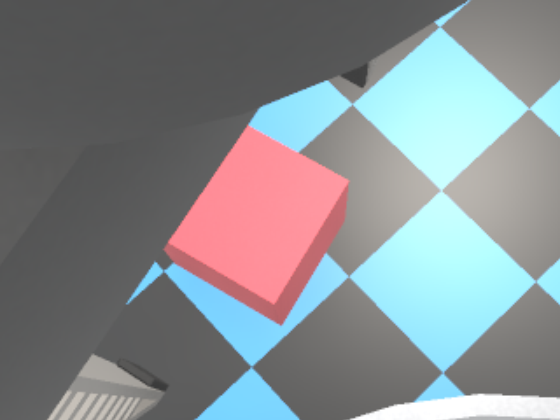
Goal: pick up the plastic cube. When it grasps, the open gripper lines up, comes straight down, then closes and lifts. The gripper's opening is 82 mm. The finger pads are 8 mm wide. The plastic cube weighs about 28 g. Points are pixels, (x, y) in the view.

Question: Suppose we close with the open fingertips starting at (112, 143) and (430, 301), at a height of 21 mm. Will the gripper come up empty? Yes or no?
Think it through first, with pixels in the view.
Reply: Way in: clear.
The fingers overlap it by 10 mm from their tips.
Width at the pads: 31 mm
Once gripped, the pads press on it head-on.
Weight: about 28 g
Center of mass: (255, 225), 1 mm horizontally from the middle of where it's gripped
The pads can hold that.
Answer: No
